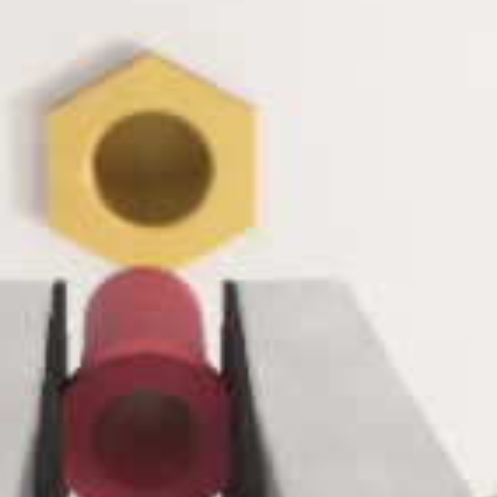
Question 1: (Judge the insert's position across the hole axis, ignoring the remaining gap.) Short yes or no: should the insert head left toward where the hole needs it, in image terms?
No

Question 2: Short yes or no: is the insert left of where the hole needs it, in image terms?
Yes

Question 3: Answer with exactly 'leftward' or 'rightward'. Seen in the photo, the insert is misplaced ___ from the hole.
leftward
